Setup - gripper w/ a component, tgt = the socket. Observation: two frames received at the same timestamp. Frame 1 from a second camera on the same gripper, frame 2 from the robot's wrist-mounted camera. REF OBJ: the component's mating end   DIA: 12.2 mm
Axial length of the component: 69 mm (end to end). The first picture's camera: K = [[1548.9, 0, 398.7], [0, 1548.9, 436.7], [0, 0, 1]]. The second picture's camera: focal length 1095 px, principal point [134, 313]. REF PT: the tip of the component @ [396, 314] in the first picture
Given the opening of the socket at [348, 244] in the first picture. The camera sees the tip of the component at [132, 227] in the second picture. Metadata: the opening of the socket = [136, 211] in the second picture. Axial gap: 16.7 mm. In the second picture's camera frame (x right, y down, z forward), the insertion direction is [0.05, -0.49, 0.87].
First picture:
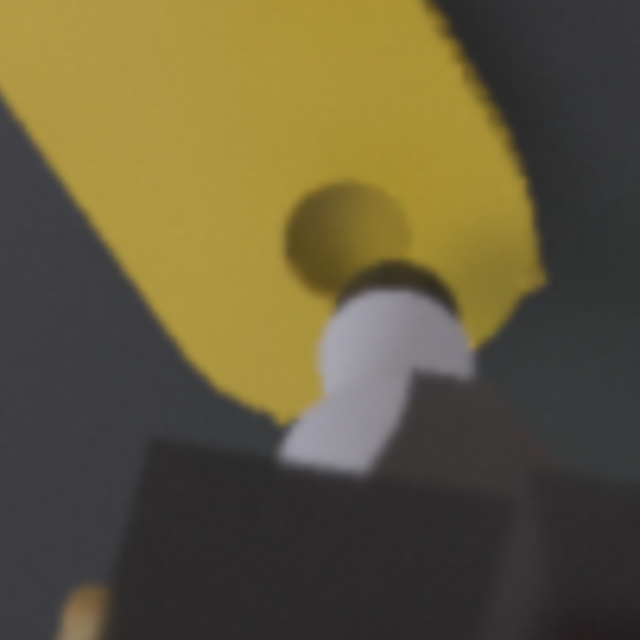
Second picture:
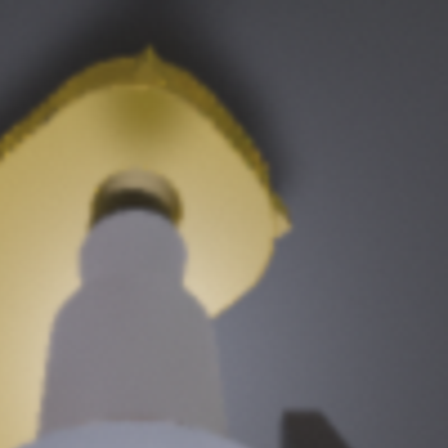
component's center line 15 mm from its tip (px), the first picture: [396, 386]
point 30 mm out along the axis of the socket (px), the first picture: [341, 358]
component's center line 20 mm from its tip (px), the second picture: [132, 297]
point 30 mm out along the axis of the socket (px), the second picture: [125, 307]
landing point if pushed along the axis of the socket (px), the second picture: [138, 179]
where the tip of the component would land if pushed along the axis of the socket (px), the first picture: [395, 255]

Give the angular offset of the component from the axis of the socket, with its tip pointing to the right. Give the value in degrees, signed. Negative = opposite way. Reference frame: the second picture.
-3

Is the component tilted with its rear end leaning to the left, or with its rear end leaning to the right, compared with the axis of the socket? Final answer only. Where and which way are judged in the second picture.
right

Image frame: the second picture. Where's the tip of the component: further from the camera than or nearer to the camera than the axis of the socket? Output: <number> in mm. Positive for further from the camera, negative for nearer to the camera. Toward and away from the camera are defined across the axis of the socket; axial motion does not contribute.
-5.1

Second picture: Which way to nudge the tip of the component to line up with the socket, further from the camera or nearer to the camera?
further

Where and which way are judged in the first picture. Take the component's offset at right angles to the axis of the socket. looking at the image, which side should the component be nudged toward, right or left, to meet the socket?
left

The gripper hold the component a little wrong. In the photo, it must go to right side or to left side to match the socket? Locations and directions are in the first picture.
Left side
